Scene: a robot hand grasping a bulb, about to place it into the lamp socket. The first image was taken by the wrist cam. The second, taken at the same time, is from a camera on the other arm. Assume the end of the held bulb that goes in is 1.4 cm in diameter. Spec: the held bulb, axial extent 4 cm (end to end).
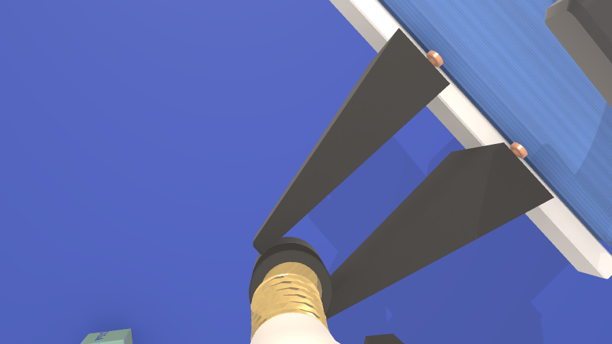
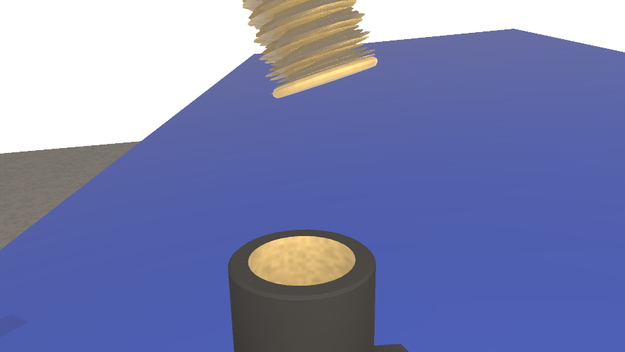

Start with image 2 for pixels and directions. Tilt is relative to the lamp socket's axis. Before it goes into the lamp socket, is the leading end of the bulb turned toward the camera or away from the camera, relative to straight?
toward
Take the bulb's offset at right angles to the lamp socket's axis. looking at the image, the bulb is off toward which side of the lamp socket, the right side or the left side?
the right side
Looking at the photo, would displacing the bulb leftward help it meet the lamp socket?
Yes
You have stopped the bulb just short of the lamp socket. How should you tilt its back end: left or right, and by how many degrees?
Right, 17.1°
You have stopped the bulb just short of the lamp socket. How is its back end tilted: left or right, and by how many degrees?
Left, 17.1°
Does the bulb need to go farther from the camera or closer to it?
Farther from the camera, by 0.7 mm.
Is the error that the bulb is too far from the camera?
No
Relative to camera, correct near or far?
Far
